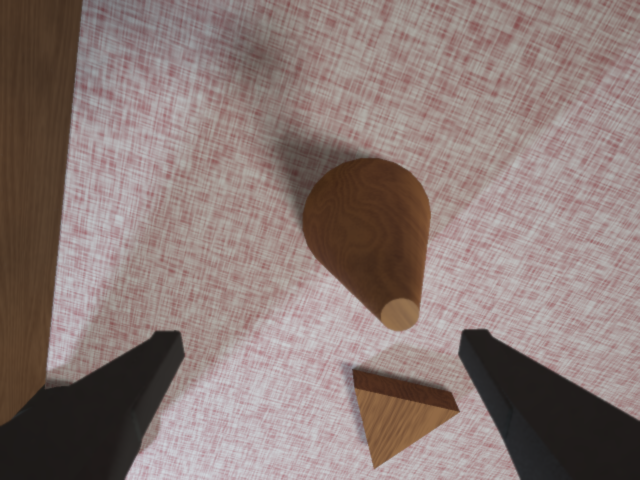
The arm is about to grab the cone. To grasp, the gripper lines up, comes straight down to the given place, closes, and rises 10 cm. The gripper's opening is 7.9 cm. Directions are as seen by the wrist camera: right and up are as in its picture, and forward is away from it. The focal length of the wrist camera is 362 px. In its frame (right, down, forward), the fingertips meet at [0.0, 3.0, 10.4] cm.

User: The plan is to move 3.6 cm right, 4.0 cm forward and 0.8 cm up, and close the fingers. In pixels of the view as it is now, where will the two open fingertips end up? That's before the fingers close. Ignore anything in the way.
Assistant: [311, 293] and [510, 292]

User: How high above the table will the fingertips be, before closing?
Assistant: 7.9 cm

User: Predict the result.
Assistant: It's held firmly, and lifts cleanly.
